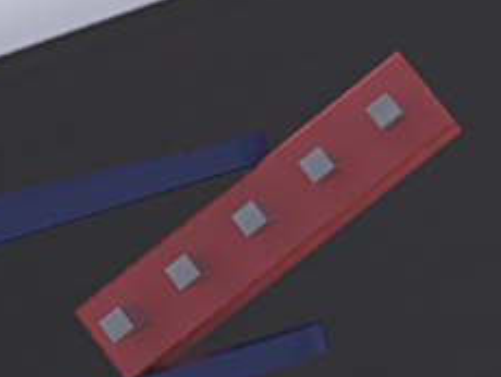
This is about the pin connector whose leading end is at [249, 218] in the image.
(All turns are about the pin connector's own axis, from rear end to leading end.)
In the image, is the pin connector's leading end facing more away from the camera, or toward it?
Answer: toward
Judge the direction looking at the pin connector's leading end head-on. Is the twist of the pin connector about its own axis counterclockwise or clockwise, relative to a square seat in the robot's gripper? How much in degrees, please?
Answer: counterclockwise, 21 deg
